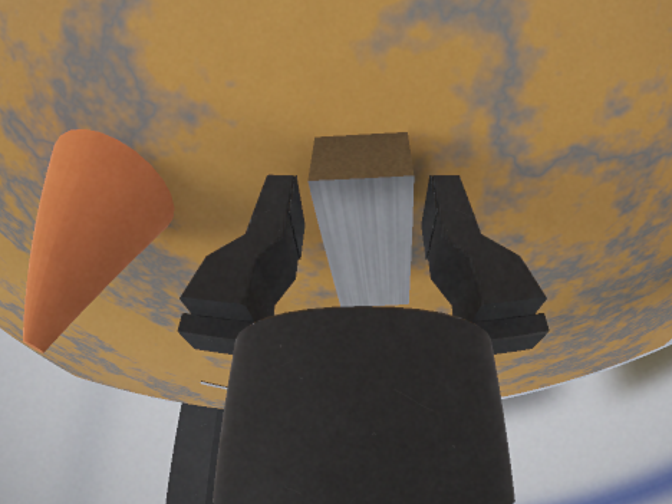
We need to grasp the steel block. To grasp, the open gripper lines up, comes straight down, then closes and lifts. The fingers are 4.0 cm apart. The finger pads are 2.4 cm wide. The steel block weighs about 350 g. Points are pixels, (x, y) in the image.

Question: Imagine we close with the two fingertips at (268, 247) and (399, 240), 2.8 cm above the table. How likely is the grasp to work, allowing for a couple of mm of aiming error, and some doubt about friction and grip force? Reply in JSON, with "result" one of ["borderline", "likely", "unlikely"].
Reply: {"result": "unlikely"}
